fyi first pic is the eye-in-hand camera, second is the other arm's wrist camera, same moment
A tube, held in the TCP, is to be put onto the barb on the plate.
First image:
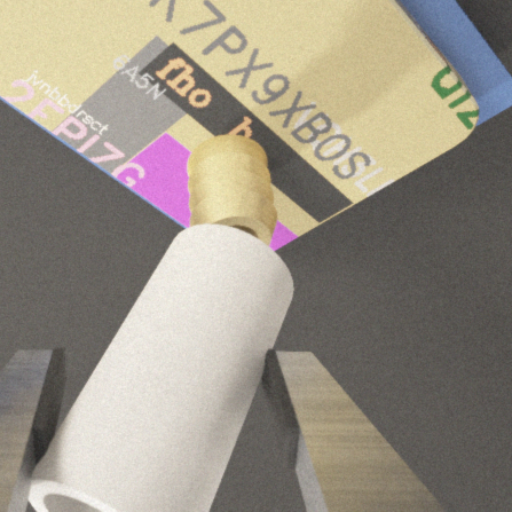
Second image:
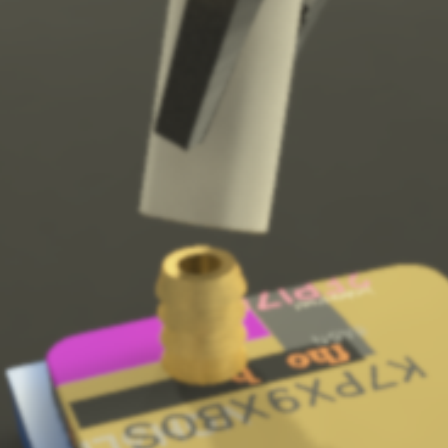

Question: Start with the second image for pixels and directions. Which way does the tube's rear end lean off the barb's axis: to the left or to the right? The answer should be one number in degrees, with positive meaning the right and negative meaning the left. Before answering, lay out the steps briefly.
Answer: Leading end at [203, 222]
20 mm back along its center line: [219, 109]
If it were straight, that would be at [197, 114]
The difference has a component of 23.4 px to the right
At about 5.93 px/mm, that's 23.4 / 5.93 = 3.9 mm
Its rear end leans asin(3.9 / 20) = 11° that way, so its leading end points to the left
Answer: +11
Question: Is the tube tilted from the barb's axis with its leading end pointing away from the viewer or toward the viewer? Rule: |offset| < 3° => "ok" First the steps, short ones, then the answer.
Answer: If it were straight, the tube would be seen about 65° from end-on
It's seen about 87° from end-on
Its rear end leans 87 - 65 = 22° away from the viewer, so its leading end points toward the viewer
Answer: Toward
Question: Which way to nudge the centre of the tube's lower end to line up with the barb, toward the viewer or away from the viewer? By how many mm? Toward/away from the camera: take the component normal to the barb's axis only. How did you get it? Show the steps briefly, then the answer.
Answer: The second image: leading end at [203, 222], barb at [199, 263]
The first image: leading end at [230, 272], barb at [235, 240]
Let g be the gap along the axis, d the offset away from the second image's camera, and s the offset to the right in the second image
s ≈ 1.0 mm
In the second image it looks 7.3 mm out along the axis: 0.88 g + 0.47 d = 7.3
In the first image it looks -1.5 mm across the axis (right is positive): -0.96 d - 0.29 s = -1.5
Solving: g = 7.6 mm, d = 1.3 mm
Answer: Toward, 1.3 mm
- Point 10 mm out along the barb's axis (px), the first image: [240, 284]
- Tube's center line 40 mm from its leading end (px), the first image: [124, 485]
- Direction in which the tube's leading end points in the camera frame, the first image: [0.44, -0.63, 0.64]
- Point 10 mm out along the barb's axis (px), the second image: [196, 212]
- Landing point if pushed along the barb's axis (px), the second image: [204, 260]
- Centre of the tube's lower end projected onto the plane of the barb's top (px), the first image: [226, 239]
